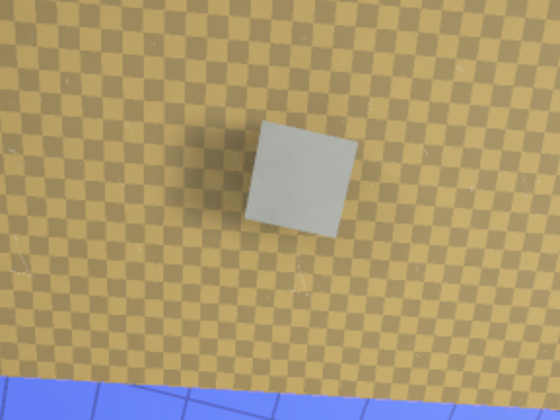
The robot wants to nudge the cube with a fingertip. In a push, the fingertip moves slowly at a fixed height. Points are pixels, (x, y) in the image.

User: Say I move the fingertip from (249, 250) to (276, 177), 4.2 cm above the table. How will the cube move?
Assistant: It slides, and turns clockwise by about 20° (seen from above).

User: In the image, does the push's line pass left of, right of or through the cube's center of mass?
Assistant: Left of it

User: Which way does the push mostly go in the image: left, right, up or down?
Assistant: up
